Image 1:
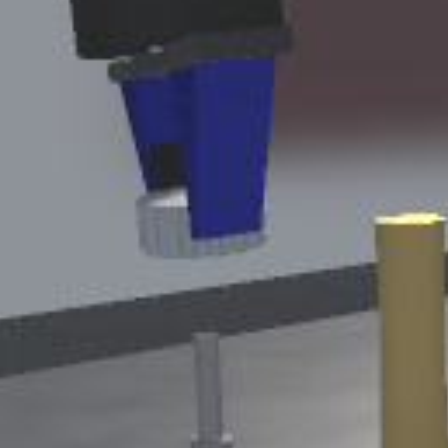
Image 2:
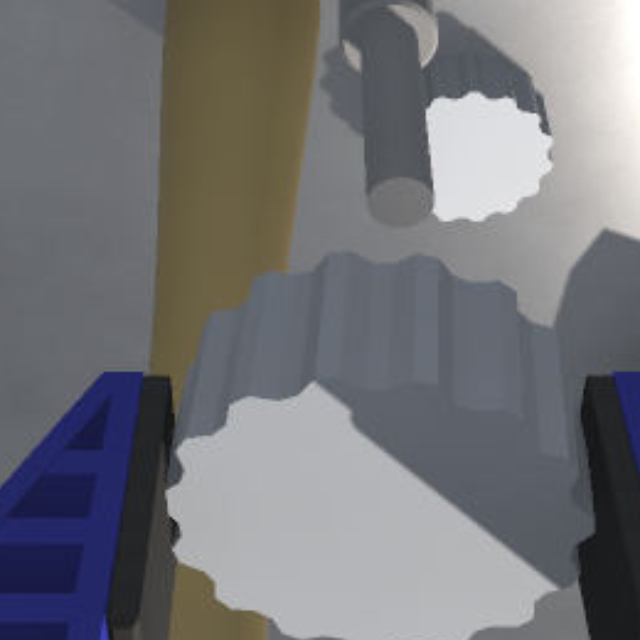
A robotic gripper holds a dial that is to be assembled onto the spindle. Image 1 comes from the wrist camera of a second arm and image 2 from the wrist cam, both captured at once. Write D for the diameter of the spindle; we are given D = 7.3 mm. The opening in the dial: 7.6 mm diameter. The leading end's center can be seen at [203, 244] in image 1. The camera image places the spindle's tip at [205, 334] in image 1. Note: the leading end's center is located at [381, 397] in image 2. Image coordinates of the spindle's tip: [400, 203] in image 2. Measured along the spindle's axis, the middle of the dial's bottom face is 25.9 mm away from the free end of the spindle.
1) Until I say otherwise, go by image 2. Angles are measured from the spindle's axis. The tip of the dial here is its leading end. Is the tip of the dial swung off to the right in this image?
Yes.
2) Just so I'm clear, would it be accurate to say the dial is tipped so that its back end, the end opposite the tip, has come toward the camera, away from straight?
Yes
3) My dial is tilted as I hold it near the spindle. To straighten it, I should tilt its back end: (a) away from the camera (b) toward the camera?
a
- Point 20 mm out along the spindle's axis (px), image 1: [202, 264]
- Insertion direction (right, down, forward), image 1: [0.05, 0.99, 0.13]
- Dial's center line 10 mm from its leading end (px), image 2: [376, 487]
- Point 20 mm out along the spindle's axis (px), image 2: [411, 347]
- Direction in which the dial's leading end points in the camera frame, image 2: [0.08, -0.57, 0.82]
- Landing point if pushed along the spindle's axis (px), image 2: [372, 202]
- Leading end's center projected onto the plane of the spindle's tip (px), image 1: [208, 336]
